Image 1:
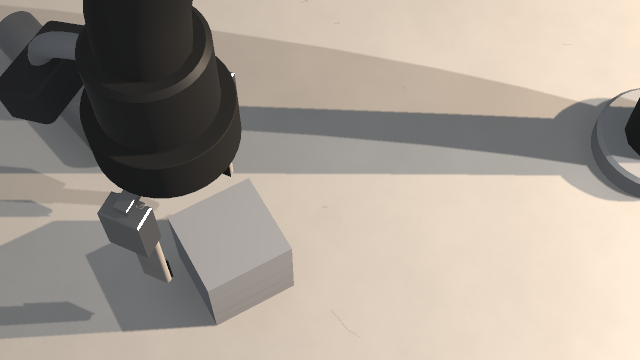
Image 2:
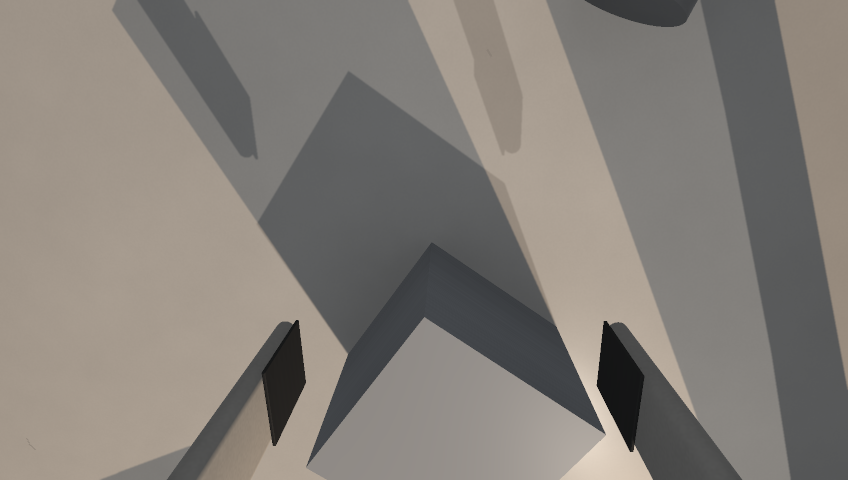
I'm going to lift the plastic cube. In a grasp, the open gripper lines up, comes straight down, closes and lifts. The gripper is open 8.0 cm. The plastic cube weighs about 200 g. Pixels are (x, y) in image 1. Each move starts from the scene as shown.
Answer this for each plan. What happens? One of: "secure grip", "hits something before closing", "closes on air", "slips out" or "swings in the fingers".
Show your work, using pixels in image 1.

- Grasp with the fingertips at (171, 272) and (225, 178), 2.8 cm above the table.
Way in: clear.
The fingers overlap it by 3.2 cm from their tips.
They meet a corner or a slope.
That's too steep for friction to hold.
Answer: slips out

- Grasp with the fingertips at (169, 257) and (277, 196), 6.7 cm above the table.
Way in: clear.
Between the pads: nothing. They close 0.7 cm short of it.
Answer: closes on air
